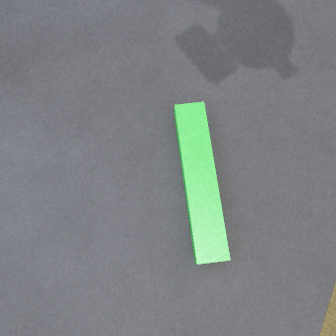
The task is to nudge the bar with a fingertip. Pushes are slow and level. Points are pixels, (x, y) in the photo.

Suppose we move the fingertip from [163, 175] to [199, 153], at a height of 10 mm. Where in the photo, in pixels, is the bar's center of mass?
[199, 179]

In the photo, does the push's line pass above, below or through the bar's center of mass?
Above it

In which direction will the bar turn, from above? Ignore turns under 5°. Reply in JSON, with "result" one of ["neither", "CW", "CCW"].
{"result": "CW"}
